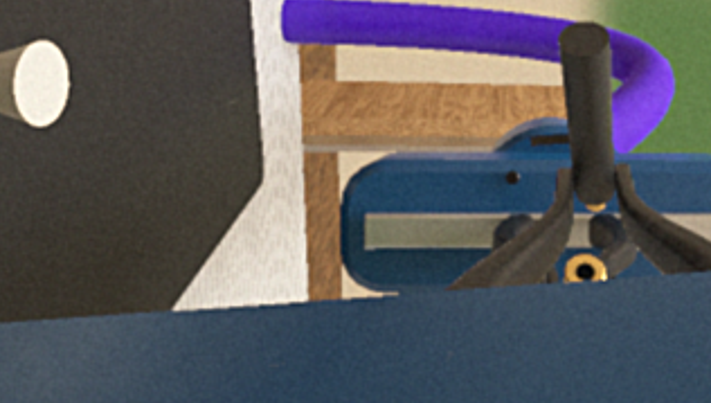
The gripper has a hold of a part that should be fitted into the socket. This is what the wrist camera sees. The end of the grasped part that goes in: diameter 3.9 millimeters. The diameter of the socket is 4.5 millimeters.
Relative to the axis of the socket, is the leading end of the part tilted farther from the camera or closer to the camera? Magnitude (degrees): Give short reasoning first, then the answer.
If it were straight, the part would be seen about 35° from end-on
It's seen about 34° from end-on
Its back end leans 35 - 34 = 1° closer to the camera, so its leading end points farther from the camera
So: Farther, 1°

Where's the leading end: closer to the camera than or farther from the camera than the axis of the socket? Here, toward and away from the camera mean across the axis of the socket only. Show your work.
Leading end at (595, 203), socket at (585, 271)
Gap along the axis ≈ 21.7 mm
Pushed straight in, it lands at (587, 261)
Its miss has a component of 10.7 px farther from the camera
Scale that way ≈ 4.15 px/mm
Offset = 10.7 / 4.15 = 2.6 mm
So: Farther

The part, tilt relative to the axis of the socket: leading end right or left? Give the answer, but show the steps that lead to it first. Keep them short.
Leading end at (595, 203)
30 mm back along its center line: (588, 100)
If it were straight, that would be at (610, 98)
The difference has a component of 21.9 px left
At about 6.05 px/mm, that's 21.9 / 6.05 = 3.6 mm
Its back end leans asin(3.6 / 30) = 7° that way, so its leading end points right
So: Right

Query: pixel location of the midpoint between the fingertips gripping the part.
(593, 175)

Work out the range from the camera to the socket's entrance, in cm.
15.9 cm
